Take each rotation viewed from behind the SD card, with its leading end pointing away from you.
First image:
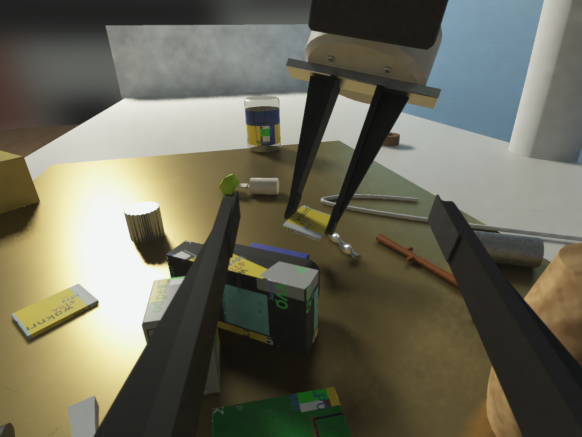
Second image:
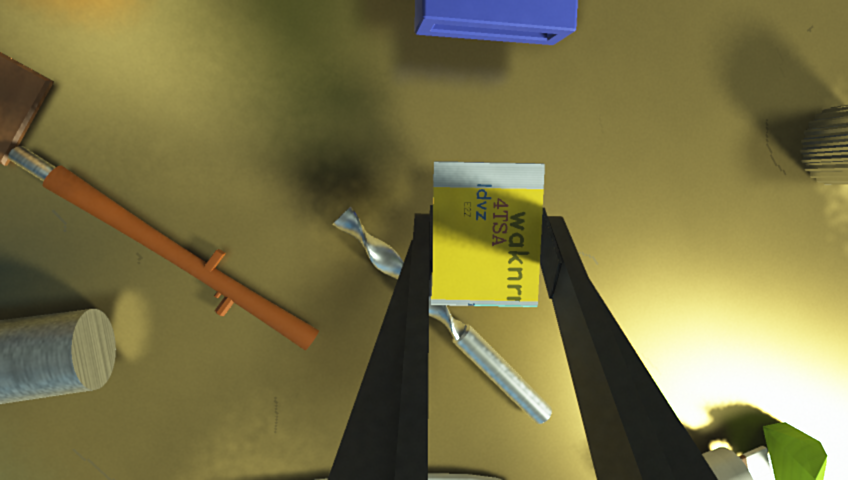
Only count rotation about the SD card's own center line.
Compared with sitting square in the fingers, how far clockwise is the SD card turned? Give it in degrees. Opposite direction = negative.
0.0
